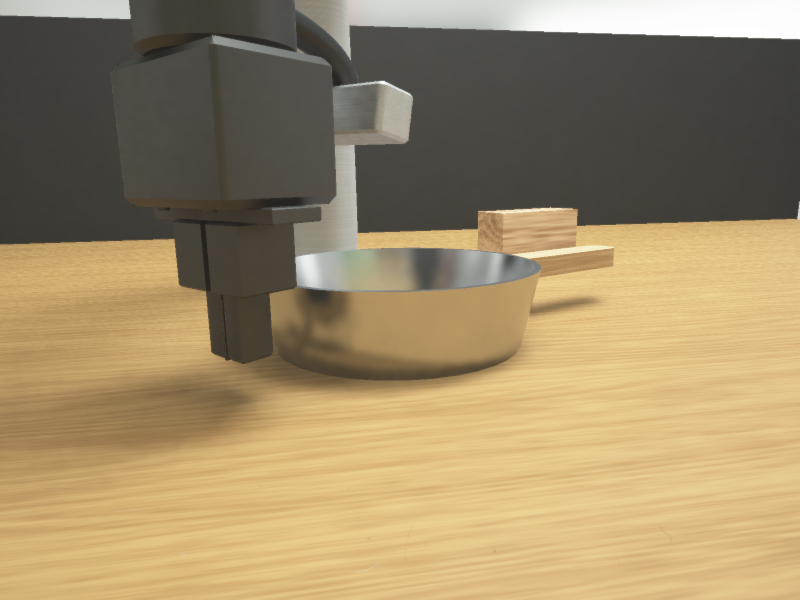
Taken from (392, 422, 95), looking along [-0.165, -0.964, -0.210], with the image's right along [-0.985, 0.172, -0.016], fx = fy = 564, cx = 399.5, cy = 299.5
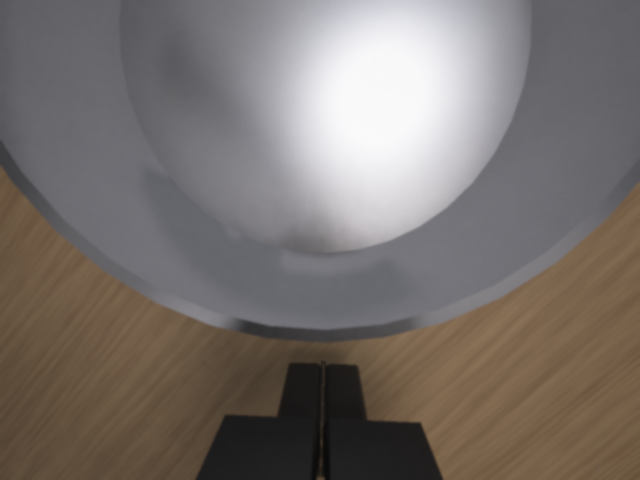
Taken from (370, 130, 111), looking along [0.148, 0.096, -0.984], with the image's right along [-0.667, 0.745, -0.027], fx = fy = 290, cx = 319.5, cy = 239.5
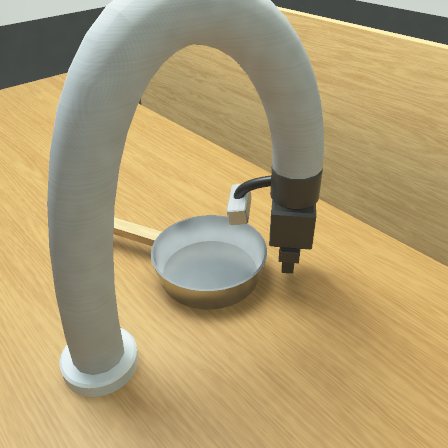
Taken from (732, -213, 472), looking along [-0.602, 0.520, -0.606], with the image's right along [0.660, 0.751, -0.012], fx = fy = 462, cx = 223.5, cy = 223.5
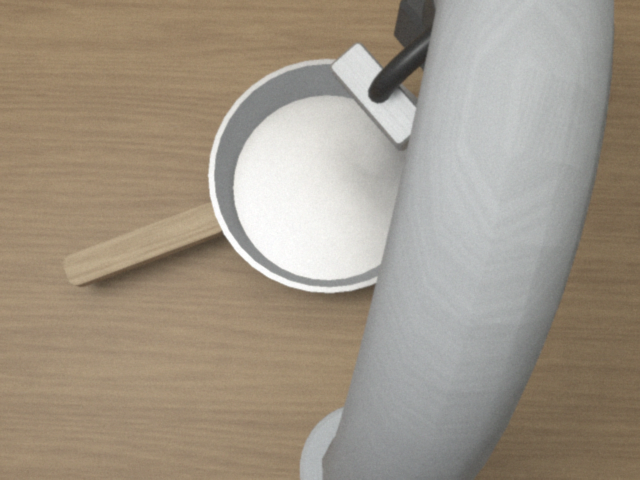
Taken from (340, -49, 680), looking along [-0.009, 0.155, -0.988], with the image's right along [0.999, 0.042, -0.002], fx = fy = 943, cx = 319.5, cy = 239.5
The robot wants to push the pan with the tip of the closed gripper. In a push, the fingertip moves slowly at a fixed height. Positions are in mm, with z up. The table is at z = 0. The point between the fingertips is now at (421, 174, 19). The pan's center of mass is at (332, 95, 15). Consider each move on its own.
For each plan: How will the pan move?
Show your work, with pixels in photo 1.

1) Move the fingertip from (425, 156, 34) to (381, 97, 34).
Center of mass: (407, 312)
Path: (235, 314) to (325, 287)
Looking along the push, its line passes 38 mm left of the center of mass.
Pushing on the left turns it clockwise.
Answer: It slides, and turns clockwise by about 15° (seen from above).

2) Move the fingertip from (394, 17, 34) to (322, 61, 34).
Center of mass: (407, 312)
Path: (301, 267) to (412, 272)
Looking along the push, its line passes 34 mm left of the center of mass.
Pushing on the left turns it clockwise.
Answer: It slides, and turns clockwise by about 20° (seen from above).
